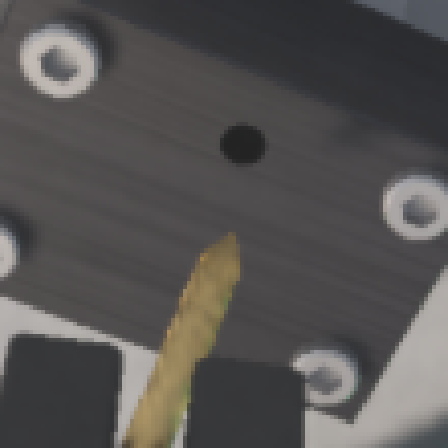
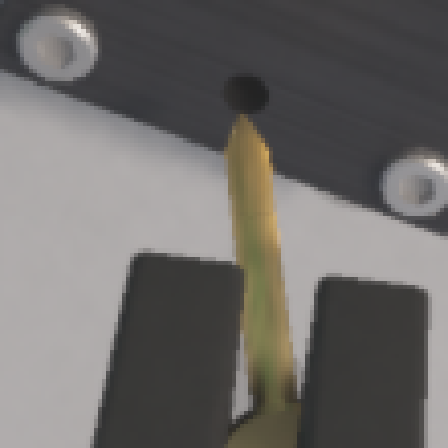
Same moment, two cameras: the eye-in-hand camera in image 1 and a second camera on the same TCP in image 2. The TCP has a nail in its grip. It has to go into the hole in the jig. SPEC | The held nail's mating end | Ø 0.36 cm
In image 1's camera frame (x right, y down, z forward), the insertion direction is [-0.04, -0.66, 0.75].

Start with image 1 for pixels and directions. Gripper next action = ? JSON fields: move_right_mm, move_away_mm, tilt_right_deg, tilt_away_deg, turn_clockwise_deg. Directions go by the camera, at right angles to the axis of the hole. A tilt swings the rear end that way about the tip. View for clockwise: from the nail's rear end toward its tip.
{"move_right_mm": 0.3, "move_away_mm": -3.7, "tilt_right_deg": 9, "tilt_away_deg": 3, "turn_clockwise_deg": 0}
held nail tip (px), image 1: (232, 235)
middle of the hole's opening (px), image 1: (243, 145)
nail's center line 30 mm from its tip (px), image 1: (153, 428)
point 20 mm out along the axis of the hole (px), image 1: (233, 272)
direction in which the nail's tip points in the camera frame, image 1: [0.11, -0.59, 0.80]
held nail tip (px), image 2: (242, 115)
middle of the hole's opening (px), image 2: (245, 94)
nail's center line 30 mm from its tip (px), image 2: (269, 358)
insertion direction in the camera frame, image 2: [-0.03, -0.67, 0.74]
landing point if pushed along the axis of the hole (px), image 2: (250, 59)
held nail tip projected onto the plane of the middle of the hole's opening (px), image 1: (236, 180)
